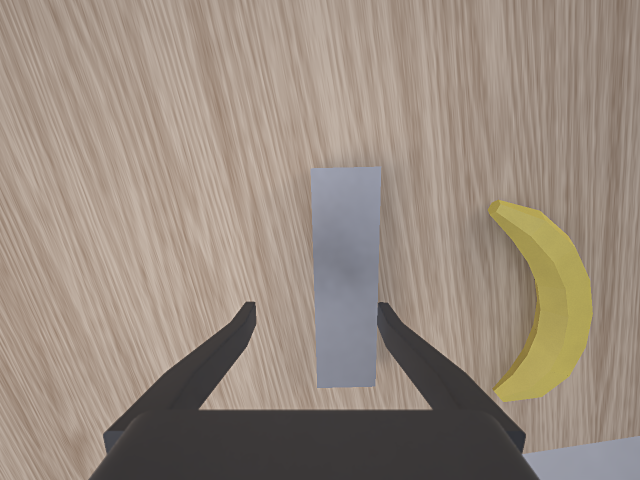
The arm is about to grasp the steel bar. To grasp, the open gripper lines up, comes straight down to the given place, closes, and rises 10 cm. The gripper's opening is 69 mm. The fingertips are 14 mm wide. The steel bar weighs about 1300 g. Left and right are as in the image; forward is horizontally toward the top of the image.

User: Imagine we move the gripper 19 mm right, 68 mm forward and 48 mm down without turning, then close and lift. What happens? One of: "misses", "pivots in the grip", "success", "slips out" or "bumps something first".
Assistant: pivots in the grip
